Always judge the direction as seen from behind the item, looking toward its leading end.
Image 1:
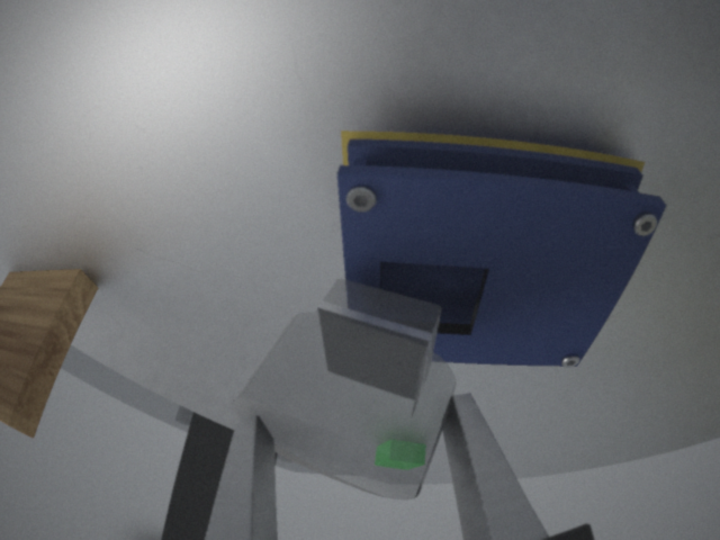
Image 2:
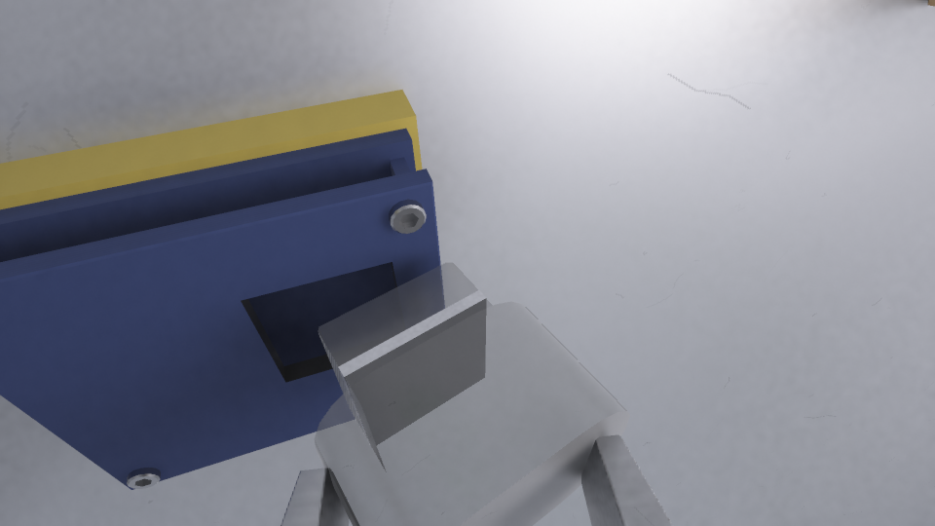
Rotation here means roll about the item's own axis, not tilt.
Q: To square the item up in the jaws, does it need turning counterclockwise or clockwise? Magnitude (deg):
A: counterclockwise, 1°
